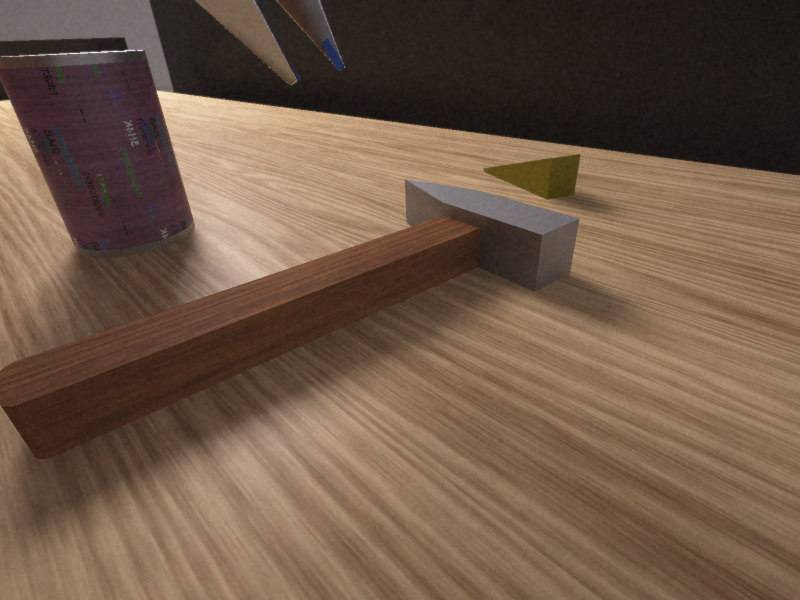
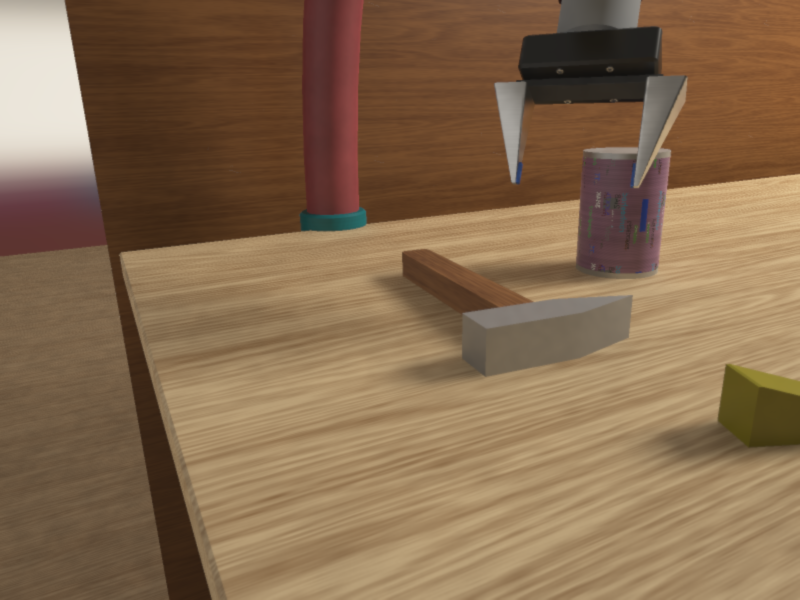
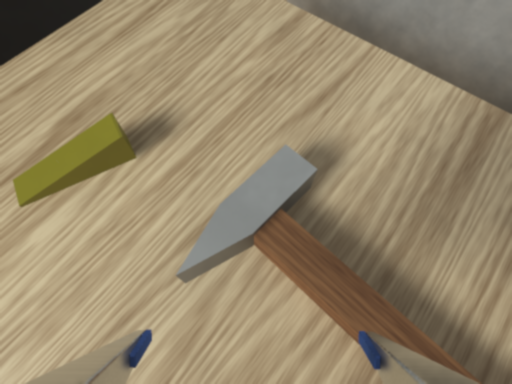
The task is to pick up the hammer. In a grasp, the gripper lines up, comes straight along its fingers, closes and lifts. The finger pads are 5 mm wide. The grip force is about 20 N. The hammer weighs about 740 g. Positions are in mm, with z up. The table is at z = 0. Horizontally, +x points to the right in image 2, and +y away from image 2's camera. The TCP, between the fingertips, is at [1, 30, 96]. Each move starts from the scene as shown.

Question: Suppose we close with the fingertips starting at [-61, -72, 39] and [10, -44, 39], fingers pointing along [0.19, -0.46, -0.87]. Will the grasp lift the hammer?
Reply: No

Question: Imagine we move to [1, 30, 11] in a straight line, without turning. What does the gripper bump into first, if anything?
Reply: Nothing

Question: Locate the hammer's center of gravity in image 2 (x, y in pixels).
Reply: [530, 327]

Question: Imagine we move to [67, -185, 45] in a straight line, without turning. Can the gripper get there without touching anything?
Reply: Yes.

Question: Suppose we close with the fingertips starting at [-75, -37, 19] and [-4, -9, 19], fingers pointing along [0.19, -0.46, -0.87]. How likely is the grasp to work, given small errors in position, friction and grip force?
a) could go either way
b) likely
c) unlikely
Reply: b
